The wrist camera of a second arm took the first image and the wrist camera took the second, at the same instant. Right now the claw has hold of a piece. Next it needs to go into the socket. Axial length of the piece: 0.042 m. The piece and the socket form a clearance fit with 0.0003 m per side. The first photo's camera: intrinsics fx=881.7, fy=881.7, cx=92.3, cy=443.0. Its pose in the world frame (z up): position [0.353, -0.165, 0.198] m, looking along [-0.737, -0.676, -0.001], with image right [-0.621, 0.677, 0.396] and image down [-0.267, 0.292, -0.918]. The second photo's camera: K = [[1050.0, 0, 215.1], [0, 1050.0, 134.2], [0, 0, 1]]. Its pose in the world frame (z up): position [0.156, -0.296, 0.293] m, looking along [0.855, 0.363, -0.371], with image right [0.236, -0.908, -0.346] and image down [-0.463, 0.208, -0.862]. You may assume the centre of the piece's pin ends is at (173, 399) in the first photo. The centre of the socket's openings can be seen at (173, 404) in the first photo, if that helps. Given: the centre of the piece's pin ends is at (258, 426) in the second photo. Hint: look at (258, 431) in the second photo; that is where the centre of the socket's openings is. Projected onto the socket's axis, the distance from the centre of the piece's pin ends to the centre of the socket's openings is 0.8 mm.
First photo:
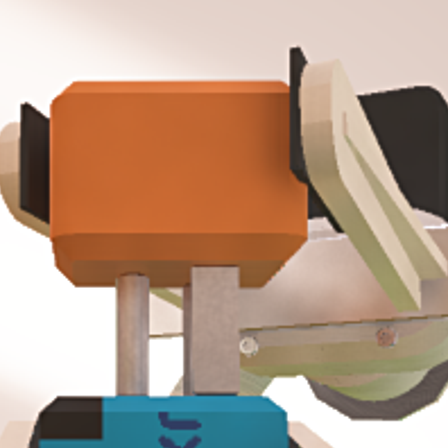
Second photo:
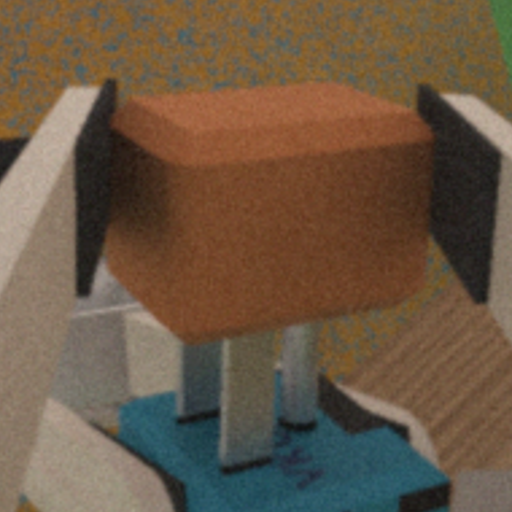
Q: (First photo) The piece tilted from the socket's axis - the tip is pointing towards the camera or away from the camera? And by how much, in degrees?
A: 0°
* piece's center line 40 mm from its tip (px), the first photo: (172, 123)
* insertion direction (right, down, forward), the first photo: [0.00, 1.00, -0.03]
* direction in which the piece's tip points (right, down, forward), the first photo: [0.00, 1.00, -0.03]
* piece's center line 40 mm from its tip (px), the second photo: (269, 122)
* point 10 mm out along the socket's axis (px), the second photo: (260, 360)
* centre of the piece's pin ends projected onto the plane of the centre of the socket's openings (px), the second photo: (257, 432)
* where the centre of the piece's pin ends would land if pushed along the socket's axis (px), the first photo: (173, 404)
